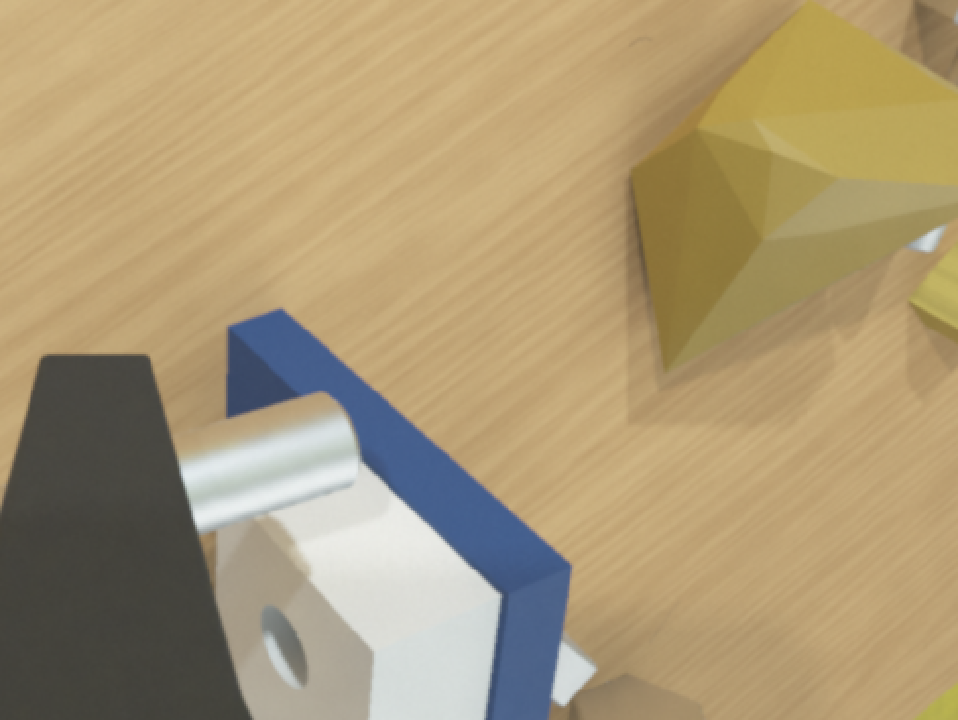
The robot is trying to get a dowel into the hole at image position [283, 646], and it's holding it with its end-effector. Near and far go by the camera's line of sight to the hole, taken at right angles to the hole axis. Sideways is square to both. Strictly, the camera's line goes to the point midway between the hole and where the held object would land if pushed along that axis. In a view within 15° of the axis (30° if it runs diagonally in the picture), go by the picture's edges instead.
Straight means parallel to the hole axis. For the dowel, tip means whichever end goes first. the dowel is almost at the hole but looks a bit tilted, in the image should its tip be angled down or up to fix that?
its tip should be angled up.
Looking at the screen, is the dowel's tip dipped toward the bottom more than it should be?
Yes
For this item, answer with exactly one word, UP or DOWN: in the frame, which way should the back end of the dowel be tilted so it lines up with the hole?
DOWN
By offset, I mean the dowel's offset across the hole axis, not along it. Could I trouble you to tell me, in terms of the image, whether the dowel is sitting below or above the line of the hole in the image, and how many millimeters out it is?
Above, 14.5 mm
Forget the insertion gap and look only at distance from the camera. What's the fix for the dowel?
Move it away from the camera.
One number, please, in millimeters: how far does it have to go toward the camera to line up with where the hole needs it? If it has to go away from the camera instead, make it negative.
-31.4 mm
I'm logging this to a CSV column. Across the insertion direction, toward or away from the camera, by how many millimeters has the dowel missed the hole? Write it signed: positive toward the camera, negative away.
31.4
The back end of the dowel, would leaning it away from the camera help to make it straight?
No
